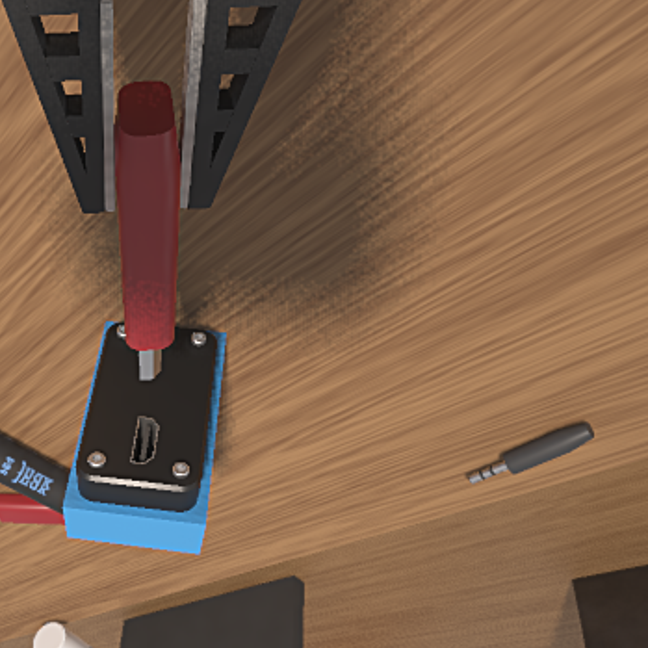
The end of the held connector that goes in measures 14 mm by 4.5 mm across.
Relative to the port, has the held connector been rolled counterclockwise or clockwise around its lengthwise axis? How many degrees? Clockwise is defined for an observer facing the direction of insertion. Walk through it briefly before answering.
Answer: Across its tip, its midline runs from (138,355) to (159,353)
Matched to the port, that would run from (138,353) to (159,355)
So it's rolled about 11° counterclockwise
So: Counterclockwise, 11°
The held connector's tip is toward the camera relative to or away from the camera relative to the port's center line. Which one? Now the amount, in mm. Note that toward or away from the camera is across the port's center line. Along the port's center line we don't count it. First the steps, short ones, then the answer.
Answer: Tip at (148,354), port at (145,440)
Gap along the axis ≈ 30.1 mm
Pushed straight in, it lands at (144,445)
Its miss has a component of 5.0 px toward the camera
Scale that way ≈ 3.06 px/mm
Offset = 5.0 / 3.06 = 1.6 mm
So: Toward, 1.6 mm
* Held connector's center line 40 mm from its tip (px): (146,163)
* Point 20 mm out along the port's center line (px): (148,383)
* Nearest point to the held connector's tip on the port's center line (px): (149,348)
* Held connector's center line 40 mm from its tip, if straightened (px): (157,153)
